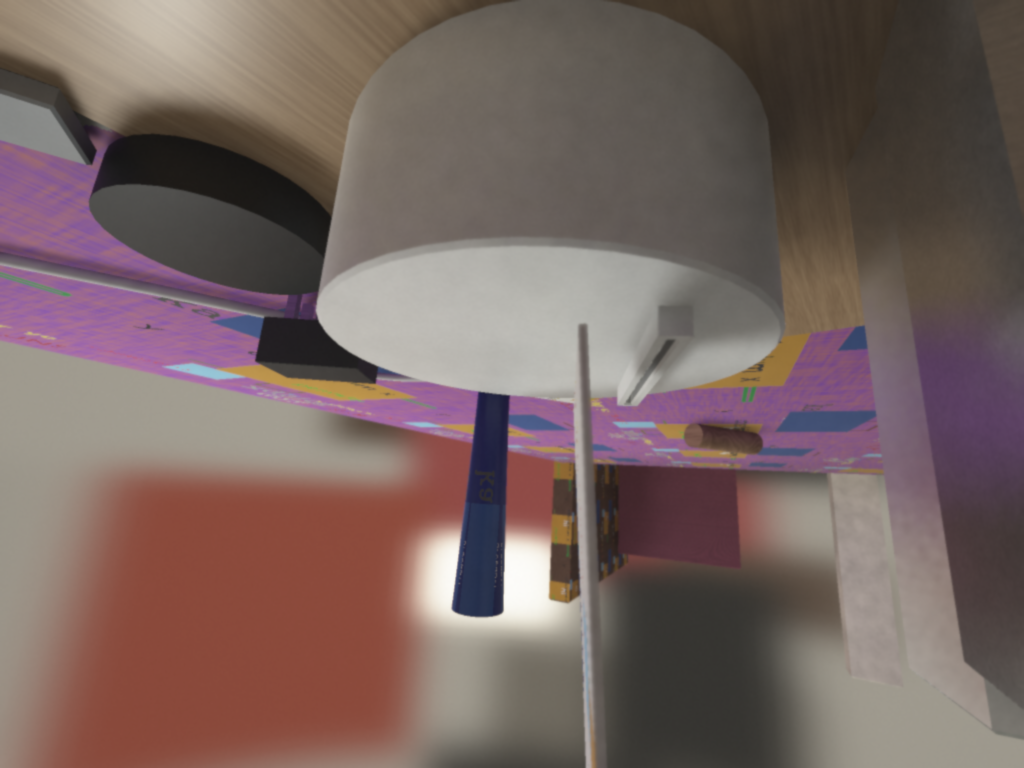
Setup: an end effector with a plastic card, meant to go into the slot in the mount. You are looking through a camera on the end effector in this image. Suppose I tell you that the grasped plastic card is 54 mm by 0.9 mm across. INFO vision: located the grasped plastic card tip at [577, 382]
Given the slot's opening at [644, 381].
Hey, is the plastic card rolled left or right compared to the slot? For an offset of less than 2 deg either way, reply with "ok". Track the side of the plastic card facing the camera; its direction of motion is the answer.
ok

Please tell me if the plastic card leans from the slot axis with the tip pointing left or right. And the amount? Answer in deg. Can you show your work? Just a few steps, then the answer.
Tip at [577, 382]
50 mm back along its center line: [591, 742]
If it were straight, that would be at [566, 743]
The difference has a component of 24.5 px right
At about 7.63 px/mm, that's 24.5 / 7.63 = 3.2 mm
Its tail end leans asin(3.2 / 50) = 4° that way, so its tip points left
=> left, 4 deg

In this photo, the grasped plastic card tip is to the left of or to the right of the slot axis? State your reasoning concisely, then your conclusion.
Tip at [577, 382], slot at [644, 381]
Gap along the axis ≈ 7.2 mm
Pushed straight in, it lands at [579, 340]
Its miss has a component of 64.2 px left
Scale that way ≈ 5.36 px/mm
Offset = 64.2 / 5.36 = 12.0 mm
=> left

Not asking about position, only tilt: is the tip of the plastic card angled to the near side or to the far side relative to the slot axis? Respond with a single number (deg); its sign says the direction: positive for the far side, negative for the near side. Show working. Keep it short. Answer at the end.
If it were straight, the plastic card would be seen about 76° from end-on
It's seen about 77° from end-on
Its tail end leans 77 - 76 = 1° to the far side, so its tip points to the near side
=> -1

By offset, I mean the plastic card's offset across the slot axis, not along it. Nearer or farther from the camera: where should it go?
farther

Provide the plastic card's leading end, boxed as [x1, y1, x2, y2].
[573, 327, 586, 408]

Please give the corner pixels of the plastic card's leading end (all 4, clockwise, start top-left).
[577, 328], [586, 327], [577, 408], [573, 408]

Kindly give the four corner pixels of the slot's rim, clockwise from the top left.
[667, 342], [676, 342], [631, 403], [626, 403]

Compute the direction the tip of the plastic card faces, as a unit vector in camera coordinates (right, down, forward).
[0.00, -0.98, 0.22]

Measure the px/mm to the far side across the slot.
1.1

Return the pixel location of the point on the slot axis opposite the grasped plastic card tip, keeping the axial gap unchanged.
[644, 413]
